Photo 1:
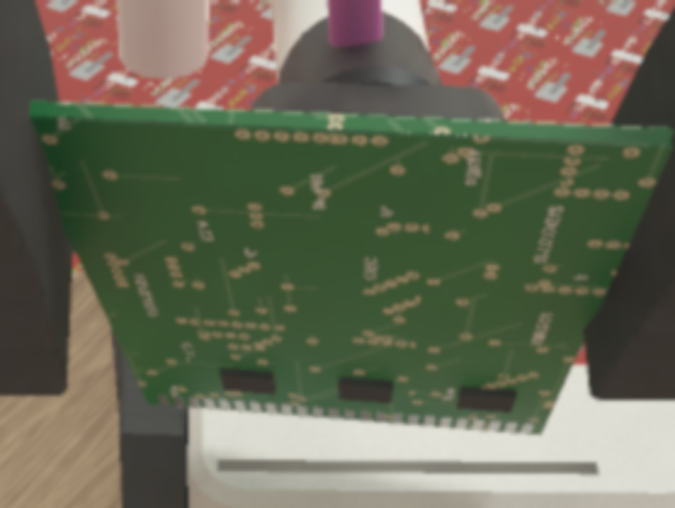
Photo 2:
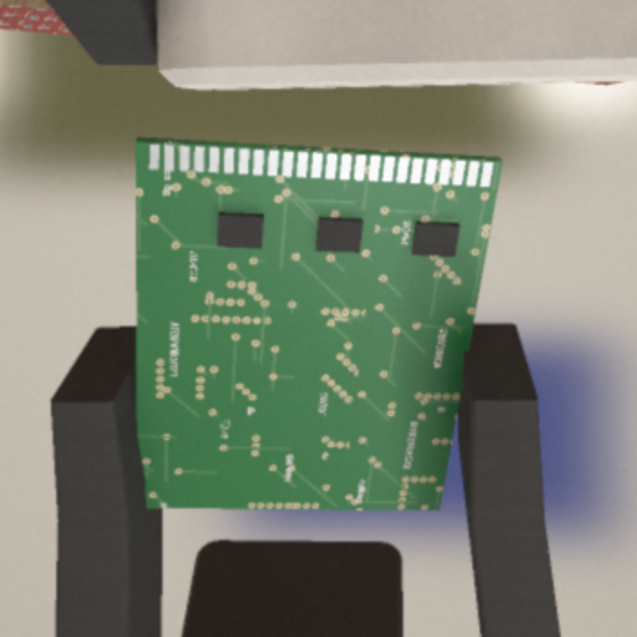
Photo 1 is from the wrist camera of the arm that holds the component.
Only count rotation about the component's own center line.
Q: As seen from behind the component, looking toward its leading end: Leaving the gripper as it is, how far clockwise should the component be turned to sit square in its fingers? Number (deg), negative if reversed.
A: -7

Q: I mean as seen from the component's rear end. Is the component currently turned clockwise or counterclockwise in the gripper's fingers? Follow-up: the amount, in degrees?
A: clockwise, 7°

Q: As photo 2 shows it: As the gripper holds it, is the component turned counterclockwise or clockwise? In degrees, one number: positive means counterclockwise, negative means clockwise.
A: 7

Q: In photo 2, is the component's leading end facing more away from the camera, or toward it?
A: toward

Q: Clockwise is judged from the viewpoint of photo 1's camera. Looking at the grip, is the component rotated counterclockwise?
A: no
